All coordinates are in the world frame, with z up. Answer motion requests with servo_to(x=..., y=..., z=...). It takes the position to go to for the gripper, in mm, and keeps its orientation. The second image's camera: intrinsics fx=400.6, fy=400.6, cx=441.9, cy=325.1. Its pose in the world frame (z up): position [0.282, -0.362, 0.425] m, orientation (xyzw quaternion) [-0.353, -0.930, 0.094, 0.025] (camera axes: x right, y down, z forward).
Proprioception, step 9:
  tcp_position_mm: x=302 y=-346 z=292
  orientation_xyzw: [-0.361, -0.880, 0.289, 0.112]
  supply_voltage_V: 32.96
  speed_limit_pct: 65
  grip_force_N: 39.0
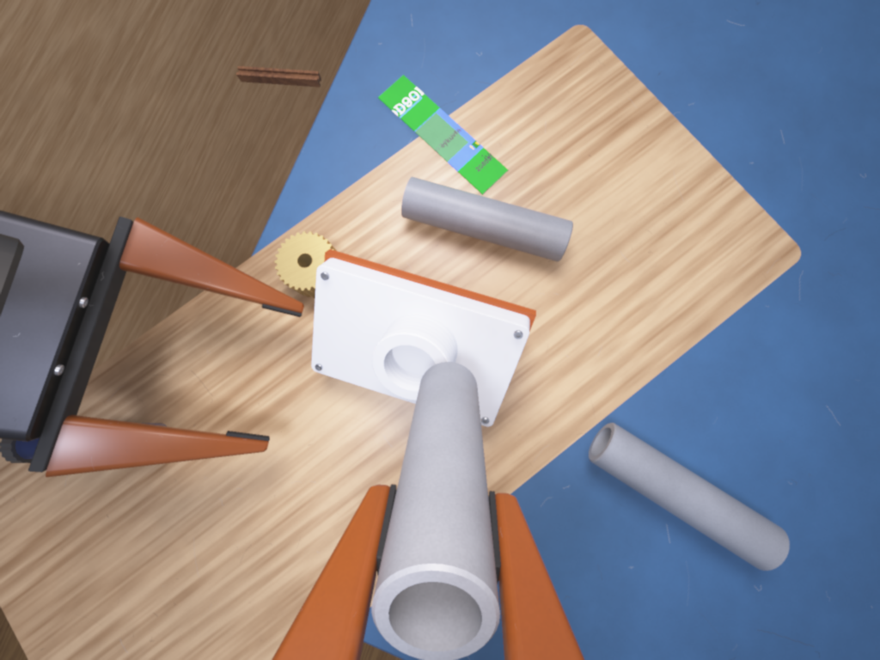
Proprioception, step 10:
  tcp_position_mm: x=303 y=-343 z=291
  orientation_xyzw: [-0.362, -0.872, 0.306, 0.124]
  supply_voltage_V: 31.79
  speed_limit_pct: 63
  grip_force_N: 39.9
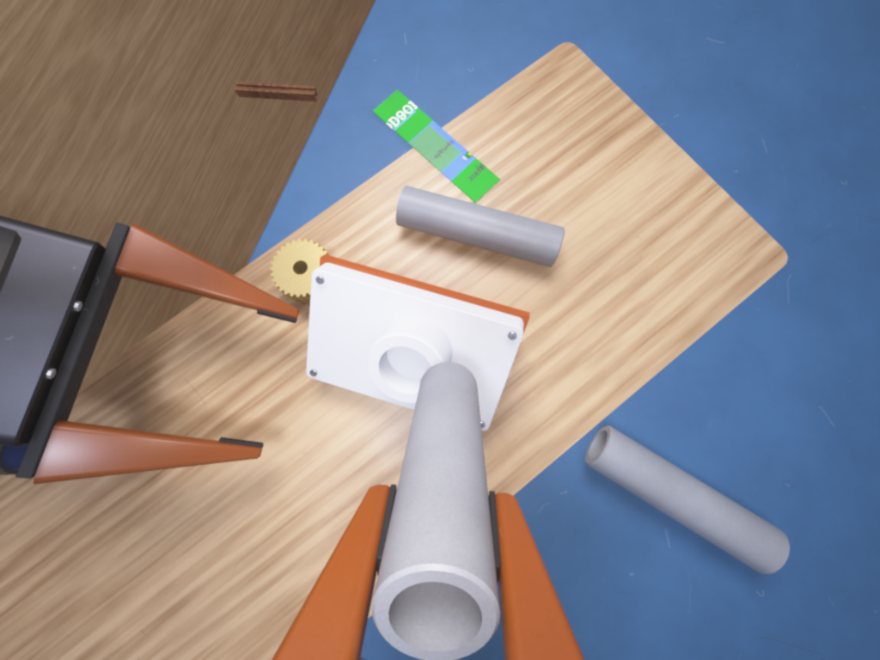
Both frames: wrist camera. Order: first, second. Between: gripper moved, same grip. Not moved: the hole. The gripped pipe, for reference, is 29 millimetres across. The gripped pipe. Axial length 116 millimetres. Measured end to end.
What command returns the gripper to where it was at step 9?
servo_to(x=302, y=-346, z=292)

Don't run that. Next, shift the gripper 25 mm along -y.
servo_to(x=303, y=-368, z=291)
